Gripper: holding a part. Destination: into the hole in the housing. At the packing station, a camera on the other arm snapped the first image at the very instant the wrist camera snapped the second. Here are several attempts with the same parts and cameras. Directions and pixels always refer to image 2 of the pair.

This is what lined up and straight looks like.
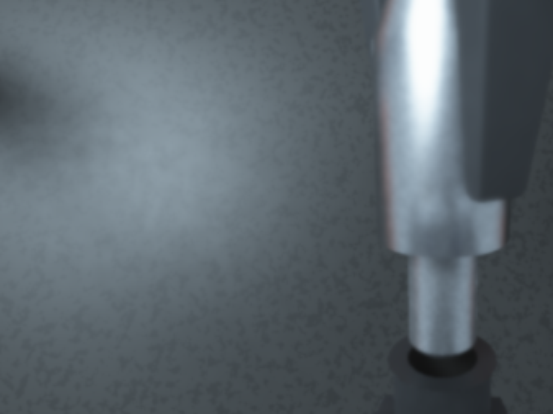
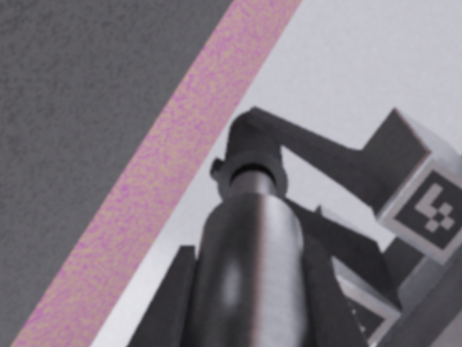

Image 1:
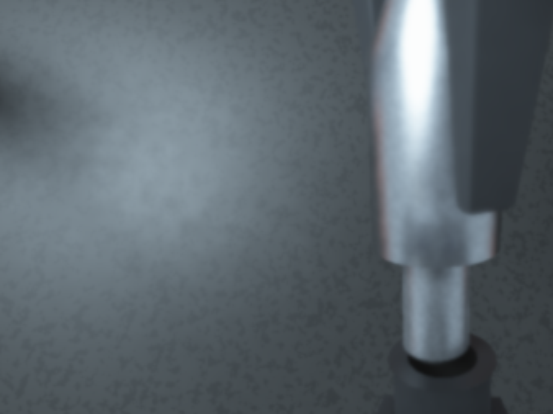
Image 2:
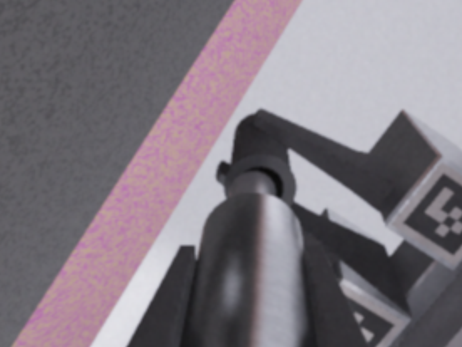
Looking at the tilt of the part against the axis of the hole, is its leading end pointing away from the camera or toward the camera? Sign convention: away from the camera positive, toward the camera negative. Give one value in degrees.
0

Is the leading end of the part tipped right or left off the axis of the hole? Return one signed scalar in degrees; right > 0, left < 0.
0

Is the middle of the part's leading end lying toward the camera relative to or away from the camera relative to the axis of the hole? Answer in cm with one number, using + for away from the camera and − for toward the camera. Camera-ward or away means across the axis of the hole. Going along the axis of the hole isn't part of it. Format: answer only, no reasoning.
0.01
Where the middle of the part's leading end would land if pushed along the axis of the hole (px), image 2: (252, 188)
